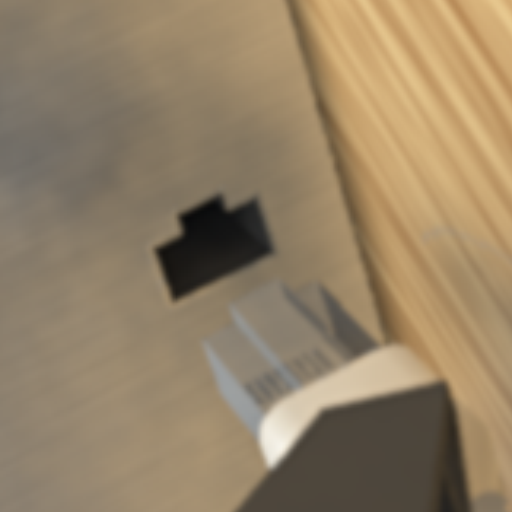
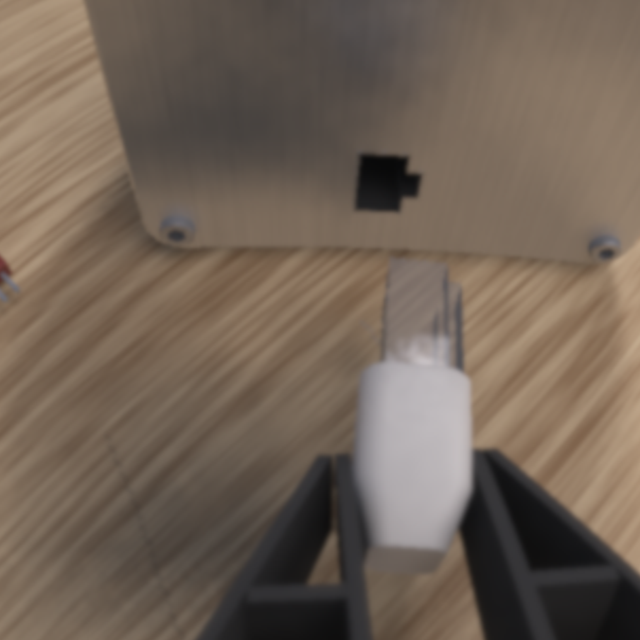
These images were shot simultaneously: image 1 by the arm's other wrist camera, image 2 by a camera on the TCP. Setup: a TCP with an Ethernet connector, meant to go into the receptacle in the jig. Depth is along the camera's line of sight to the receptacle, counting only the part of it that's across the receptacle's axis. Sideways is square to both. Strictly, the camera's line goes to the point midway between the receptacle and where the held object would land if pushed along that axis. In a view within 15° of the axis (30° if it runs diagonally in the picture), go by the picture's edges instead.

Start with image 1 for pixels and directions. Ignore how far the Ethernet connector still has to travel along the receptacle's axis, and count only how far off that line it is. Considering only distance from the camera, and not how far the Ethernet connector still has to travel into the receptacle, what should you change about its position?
Move it farther from the camera
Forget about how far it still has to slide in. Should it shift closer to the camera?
No
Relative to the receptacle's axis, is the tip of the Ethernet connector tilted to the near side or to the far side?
Near side
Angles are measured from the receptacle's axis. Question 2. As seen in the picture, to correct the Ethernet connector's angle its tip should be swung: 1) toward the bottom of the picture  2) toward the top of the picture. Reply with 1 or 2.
1
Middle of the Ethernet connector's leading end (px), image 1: [268, 336]
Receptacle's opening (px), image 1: [214, 250]
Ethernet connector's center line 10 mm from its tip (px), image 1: [318, 392]
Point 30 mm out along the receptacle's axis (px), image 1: [355, 373]
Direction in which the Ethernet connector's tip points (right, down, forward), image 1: [-0.48, -0.40, 0.78]
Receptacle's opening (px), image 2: [380, 184]
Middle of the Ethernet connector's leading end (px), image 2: [413, 290]
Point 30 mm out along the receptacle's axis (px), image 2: [391, 362]
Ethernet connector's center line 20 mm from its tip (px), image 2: [409, 438]
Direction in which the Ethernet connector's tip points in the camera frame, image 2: [0.08, -0.93, 0.36]
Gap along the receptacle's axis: 22 mm
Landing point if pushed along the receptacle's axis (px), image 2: [401, 164]
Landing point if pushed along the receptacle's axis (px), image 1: [171, 247]
